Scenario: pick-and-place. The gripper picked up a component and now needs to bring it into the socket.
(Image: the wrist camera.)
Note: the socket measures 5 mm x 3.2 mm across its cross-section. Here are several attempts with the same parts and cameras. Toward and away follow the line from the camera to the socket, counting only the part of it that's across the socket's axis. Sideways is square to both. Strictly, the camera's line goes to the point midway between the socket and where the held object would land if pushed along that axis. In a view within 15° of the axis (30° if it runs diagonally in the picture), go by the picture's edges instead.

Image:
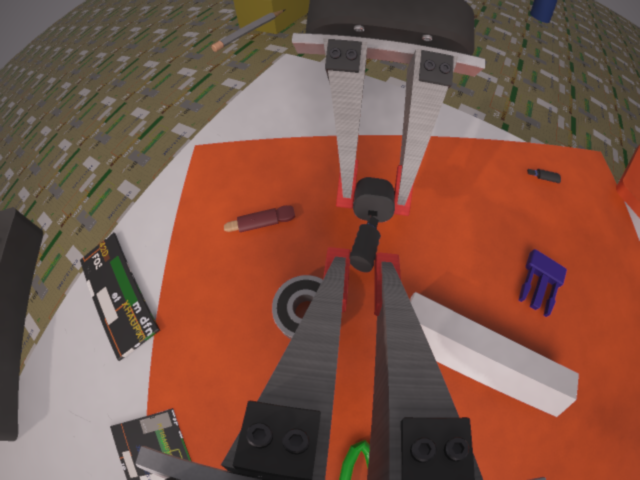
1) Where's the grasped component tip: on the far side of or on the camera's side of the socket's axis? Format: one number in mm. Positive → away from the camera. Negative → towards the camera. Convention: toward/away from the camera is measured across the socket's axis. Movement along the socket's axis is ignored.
-6.3
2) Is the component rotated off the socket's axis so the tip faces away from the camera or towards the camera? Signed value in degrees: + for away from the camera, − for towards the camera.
5.0
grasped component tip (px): [373, 219]

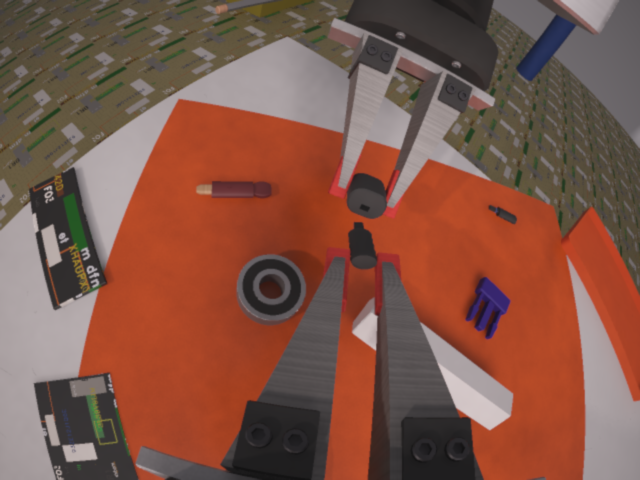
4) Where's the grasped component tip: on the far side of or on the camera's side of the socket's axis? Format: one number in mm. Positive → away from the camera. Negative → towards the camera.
-3.3
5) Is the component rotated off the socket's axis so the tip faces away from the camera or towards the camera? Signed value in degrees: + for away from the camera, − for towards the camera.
9.4
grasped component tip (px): [358, 224]

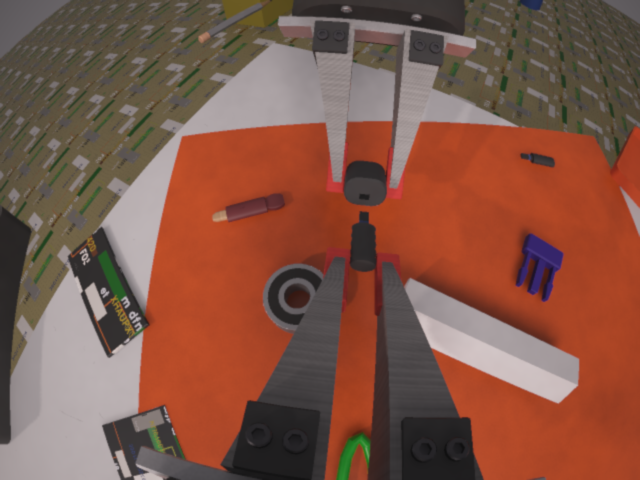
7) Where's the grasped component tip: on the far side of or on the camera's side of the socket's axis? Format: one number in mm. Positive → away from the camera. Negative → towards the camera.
0.0
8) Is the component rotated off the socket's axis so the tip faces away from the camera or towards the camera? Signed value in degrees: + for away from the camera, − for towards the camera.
0.0
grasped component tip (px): [364, 213]

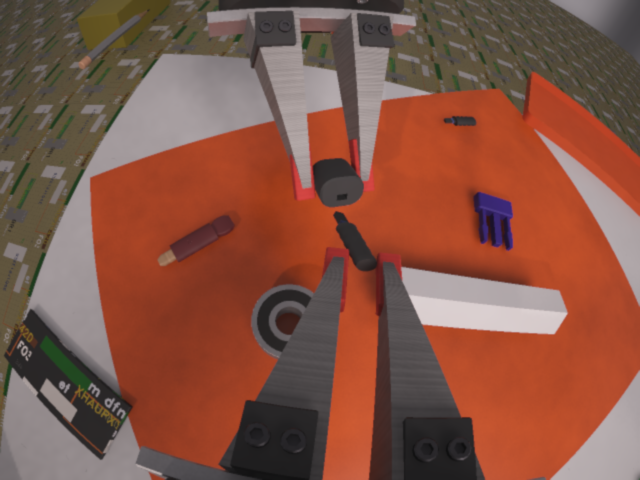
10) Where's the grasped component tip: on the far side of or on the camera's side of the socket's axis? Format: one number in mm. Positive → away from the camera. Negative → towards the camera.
3.6
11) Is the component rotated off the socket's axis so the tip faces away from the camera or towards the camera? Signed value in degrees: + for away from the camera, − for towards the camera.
0.0
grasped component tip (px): [338, 213]

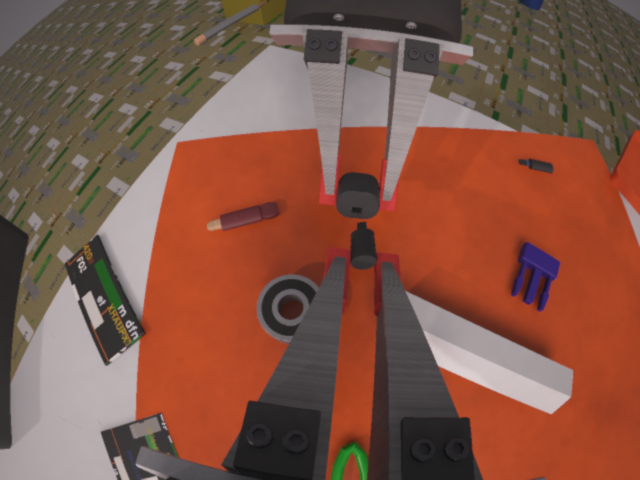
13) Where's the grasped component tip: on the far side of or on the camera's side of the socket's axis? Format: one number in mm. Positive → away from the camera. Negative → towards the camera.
1.6
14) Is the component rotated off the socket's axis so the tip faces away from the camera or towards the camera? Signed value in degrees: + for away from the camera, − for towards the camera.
13.2
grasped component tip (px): [361, 224]

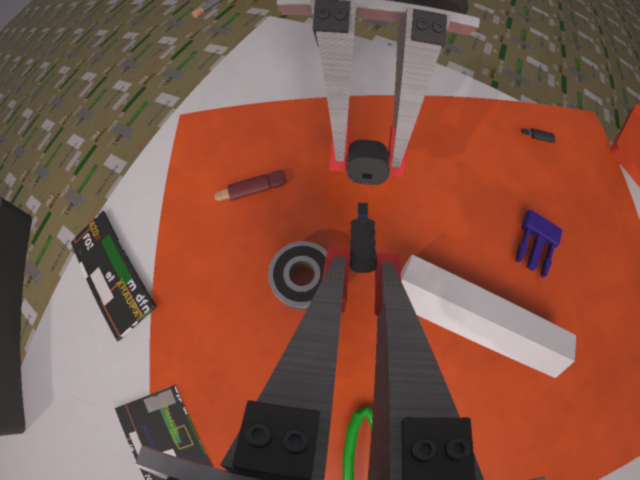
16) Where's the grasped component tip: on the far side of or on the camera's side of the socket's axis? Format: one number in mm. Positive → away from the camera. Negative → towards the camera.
-0.2
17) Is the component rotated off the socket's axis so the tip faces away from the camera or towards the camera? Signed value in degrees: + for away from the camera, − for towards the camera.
-6.6
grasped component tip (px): [362, 204]
